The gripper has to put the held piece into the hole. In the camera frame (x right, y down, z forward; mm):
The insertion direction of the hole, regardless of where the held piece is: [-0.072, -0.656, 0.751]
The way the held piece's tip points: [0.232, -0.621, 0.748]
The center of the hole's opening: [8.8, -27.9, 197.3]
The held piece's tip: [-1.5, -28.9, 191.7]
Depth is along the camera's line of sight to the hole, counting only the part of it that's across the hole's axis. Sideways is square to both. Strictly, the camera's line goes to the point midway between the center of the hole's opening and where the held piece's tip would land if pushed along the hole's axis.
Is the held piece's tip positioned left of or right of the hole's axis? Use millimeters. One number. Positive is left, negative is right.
9.8

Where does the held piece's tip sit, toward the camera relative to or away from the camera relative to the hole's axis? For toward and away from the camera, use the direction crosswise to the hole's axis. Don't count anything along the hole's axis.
toward

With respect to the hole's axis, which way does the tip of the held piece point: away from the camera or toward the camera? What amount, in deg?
4° away

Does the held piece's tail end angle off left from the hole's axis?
yes
